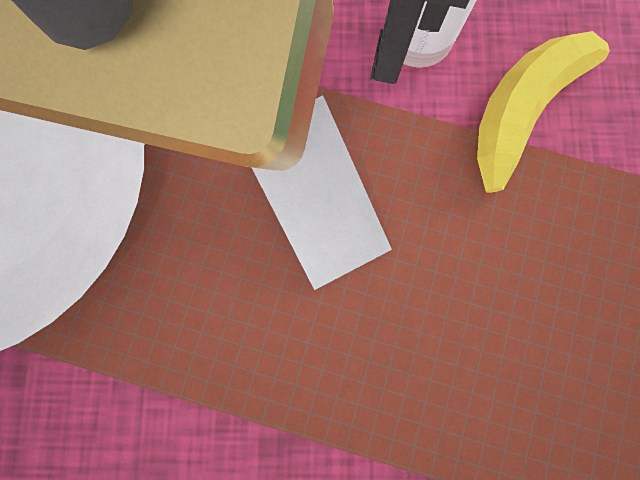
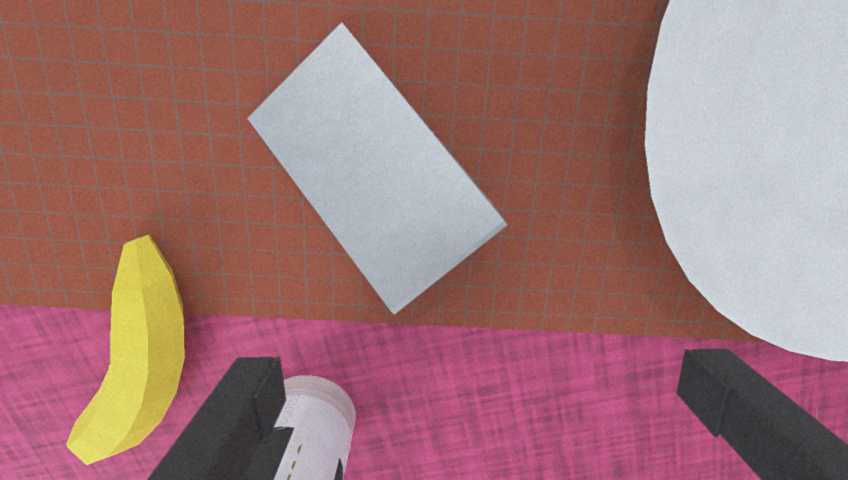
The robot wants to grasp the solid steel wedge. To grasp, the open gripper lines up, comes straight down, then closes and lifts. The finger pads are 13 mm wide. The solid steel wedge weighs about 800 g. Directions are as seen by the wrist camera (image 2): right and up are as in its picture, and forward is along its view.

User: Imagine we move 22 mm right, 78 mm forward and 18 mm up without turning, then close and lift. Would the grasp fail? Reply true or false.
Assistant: true

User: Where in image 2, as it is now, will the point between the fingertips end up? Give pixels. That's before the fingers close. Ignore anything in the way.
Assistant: (507, 274)

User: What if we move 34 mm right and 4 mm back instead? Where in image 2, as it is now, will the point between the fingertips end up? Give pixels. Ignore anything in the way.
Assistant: (626, 379)

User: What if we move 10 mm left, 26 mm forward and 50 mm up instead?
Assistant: (437, 184)

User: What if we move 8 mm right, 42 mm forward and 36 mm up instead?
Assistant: (488, 231)

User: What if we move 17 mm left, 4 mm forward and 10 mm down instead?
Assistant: (411, 410)
